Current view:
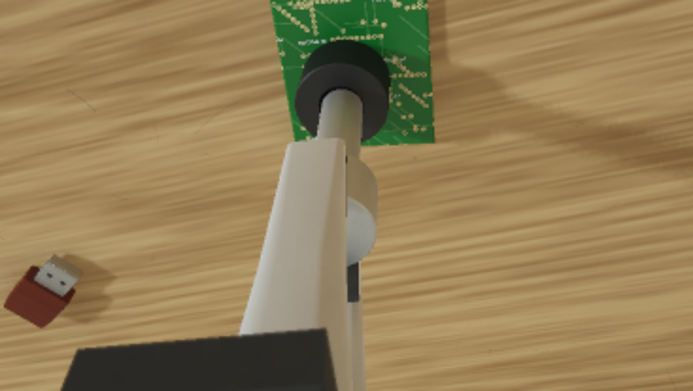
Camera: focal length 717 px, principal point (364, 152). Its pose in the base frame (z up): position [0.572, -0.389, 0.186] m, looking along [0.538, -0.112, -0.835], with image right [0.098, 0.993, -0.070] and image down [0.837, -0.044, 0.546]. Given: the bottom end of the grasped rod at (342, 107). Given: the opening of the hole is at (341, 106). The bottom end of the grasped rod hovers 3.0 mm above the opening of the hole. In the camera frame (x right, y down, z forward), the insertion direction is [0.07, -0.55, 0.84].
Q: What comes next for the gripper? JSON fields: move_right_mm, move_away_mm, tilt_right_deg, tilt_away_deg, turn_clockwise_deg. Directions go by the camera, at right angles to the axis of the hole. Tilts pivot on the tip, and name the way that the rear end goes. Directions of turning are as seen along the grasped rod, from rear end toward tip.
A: {"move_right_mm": -0.4, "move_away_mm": 1.4, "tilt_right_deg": -2, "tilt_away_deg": 1, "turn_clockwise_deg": 0}

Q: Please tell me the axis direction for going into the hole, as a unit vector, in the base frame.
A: [0.00, 0.00, -1.00]

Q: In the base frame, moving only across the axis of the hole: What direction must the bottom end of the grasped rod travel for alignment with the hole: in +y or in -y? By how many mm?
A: -y, 0.7 mm

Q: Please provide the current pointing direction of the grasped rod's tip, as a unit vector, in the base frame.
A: [0.01, -0.04, -1.00]

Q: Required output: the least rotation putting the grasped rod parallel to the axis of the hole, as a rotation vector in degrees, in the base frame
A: [2, 1, 0]

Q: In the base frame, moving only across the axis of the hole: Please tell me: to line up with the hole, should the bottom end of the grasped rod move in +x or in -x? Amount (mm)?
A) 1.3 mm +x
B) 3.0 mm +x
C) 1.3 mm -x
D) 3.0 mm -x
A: A

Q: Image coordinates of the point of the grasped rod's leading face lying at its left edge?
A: (322, 104)

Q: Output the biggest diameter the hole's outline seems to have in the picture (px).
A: 46 px

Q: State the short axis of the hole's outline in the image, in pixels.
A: 39 px

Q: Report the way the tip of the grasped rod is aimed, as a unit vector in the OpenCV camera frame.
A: [0.03, -0.53, 0.85]

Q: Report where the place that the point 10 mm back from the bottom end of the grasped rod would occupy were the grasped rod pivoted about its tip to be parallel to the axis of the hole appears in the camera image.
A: (338, 127)

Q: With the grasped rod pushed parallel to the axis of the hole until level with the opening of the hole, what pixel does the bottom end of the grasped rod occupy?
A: (343, 102)
